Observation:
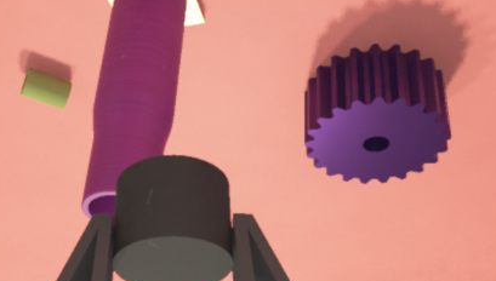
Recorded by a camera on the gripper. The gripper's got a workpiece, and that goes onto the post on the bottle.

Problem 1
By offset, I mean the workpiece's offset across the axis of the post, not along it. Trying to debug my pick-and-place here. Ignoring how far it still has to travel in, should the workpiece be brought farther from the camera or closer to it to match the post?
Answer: Farther
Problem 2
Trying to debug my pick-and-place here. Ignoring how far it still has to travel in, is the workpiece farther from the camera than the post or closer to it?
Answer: Closer
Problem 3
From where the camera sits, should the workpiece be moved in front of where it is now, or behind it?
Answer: behind
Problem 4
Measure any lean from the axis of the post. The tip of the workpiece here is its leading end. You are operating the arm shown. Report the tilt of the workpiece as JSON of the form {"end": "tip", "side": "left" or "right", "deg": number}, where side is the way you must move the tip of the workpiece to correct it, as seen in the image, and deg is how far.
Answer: {"end": "tip", "side": "right", "deg": 5}
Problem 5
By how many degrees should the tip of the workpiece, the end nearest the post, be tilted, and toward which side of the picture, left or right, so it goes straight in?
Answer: 5° to the right
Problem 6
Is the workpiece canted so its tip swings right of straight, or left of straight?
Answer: Left
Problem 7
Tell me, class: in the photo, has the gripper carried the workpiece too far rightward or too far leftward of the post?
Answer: It has carried it too far rightward.
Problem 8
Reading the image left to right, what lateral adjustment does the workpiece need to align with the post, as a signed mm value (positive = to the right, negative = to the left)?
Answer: -11.5 mm
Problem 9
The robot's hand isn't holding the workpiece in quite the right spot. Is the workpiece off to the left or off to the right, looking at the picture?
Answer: It's off to the right.
